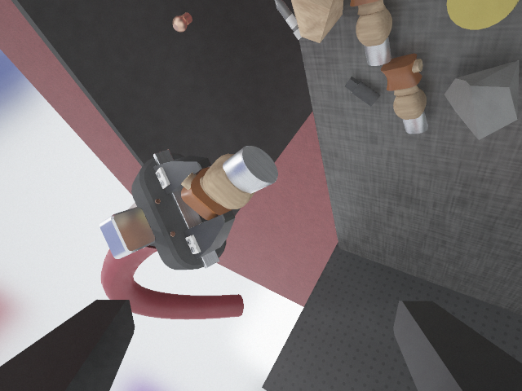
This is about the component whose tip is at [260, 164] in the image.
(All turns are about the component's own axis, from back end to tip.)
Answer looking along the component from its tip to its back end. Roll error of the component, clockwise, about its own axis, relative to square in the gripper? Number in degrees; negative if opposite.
-26

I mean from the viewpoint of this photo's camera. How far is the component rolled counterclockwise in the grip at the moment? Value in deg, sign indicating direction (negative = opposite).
26

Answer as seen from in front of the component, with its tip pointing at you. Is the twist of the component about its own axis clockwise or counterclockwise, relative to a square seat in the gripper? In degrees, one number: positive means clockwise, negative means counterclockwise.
-26

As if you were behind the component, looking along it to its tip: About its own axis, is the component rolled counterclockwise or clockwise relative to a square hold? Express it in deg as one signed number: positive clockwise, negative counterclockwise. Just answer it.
26
